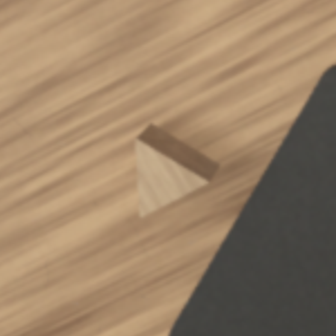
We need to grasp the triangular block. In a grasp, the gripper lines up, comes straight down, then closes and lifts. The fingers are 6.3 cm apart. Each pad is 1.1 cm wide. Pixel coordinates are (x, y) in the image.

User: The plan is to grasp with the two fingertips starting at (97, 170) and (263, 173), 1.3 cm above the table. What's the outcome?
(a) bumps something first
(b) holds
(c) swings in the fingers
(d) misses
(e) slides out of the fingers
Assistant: b
